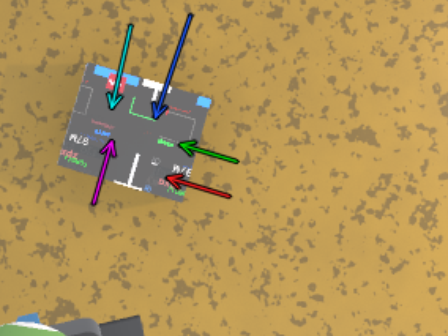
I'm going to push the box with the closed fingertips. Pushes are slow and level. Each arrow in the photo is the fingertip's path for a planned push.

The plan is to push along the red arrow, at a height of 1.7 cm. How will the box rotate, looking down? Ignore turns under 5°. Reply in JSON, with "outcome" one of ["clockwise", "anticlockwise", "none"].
{"outcome": "clockwise"}
